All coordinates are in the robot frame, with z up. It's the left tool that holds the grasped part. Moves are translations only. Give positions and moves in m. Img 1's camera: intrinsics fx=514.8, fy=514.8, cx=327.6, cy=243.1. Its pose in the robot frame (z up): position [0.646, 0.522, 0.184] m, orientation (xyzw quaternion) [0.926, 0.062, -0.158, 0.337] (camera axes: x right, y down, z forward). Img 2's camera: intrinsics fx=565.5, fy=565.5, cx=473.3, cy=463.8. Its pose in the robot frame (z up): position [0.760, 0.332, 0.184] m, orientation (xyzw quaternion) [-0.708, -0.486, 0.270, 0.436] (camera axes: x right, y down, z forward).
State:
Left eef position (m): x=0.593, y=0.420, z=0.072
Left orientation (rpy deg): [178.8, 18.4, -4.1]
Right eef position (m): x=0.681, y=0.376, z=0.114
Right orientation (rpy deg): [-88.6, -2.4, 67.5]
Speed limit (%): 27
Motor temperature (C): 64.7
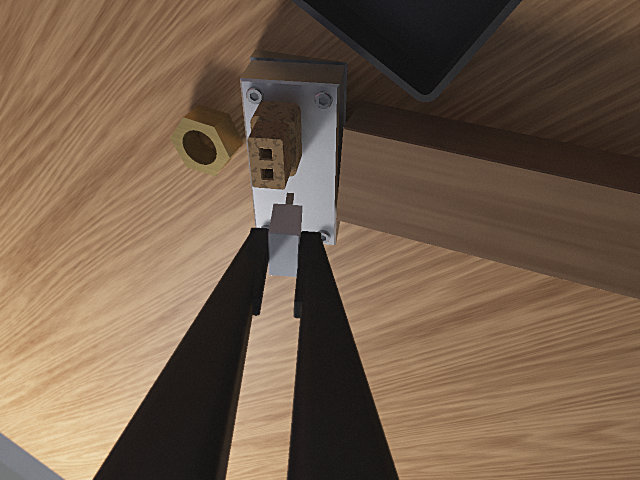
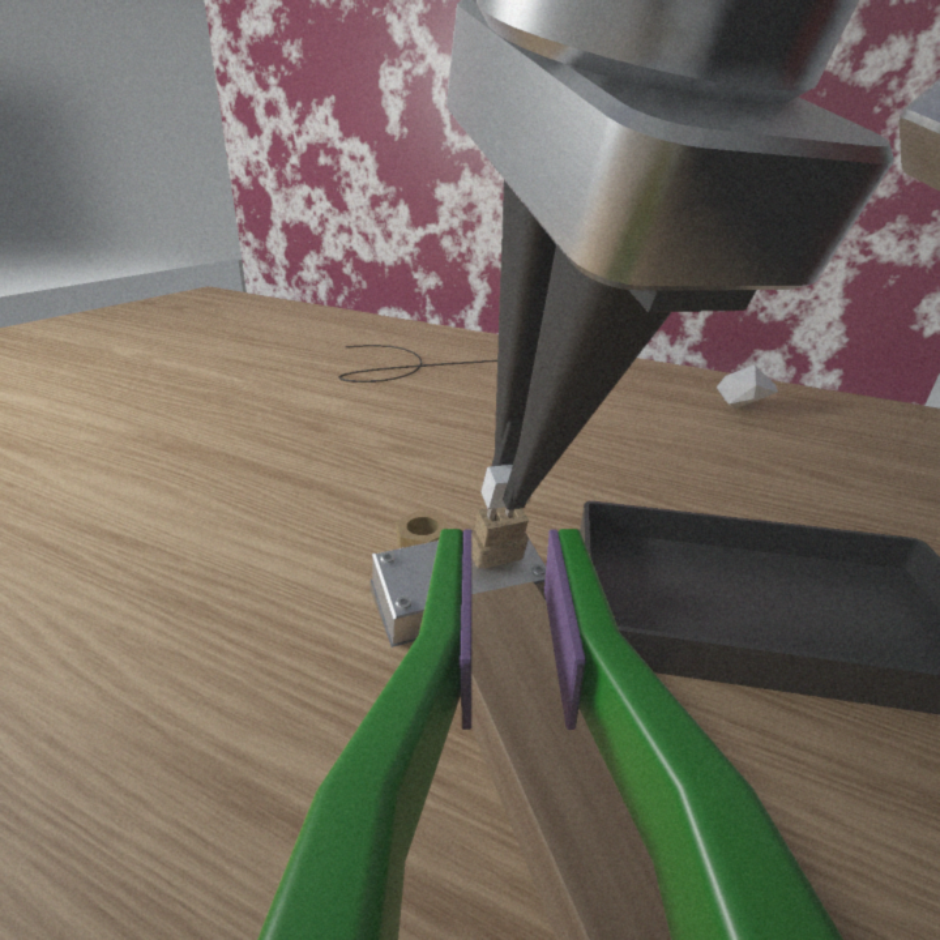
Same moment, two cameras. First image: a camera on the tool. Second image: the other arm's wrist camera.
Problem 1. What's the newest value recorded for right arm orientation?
[-88.6, -2.4, 67.5]
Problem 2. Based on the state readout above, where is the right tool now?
x=0.681, y=0.376, z=0.114
